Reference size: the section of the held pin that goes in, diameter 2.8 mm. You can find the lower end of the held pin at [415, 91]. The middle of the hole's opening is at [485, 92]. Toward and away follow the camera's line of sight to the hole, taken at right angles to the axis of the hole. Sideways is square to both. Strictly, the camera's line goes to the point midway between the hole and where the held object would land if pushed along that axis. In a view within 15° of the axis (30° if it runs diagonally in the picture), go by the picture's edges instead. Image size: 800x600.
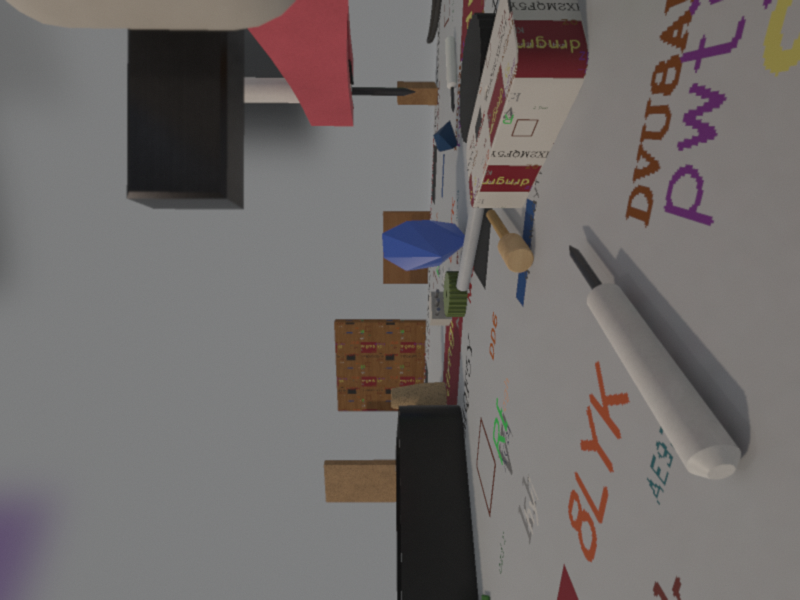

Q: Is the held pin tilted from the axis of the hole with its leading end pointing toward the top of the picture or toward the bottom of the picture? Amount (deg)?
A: 0.0°

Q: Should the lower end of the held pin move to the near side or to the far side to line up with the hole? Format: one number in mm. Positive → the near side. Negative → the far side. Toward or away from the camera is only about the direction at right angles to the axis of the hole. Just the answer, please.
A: 1.2

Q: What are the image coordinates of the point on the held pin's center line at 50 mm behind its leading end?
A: [274, 90]

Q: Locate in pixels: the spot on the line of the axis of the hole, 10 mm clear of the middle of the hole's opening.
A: [457, 92]

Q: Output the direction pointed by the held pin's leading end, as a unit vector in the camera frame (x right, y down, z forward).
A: [1.00, 0.00, 0.02]

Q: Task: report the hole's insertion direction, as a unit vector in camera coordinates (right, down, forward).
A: [1.00, 0.00, 0.02]

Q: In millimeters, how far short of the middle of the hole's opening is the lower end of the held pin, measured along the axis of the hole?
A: 24.9 mm

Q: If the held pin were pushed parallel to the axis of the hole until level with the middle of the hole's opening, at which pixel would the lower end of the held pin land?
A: [485, 92]
